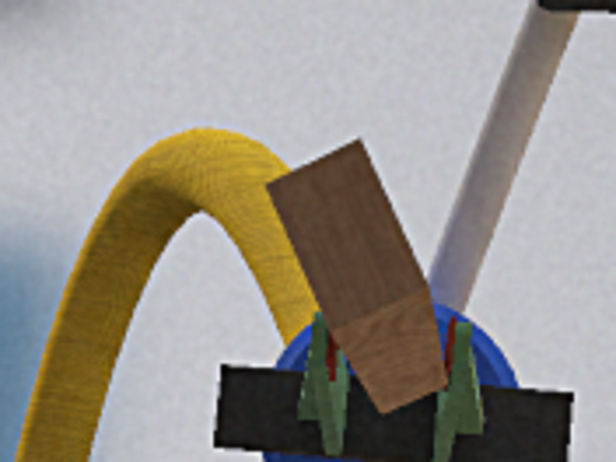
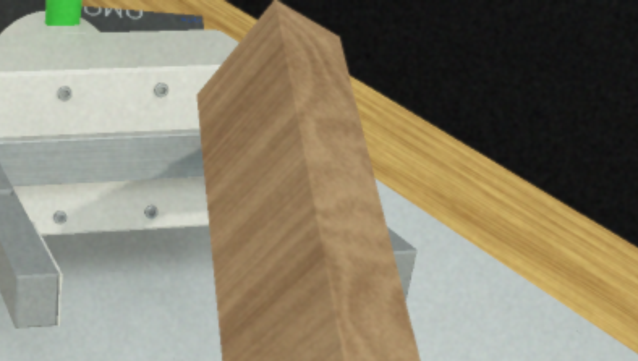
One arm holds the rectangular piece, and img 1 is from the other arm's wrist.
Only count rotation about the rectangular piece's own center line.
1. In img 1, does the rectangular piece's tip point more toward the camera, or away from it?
Toward

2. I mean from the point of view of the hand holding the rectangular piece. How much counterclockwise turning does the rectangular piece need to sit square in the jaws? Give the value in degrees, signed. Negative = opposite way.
28.9
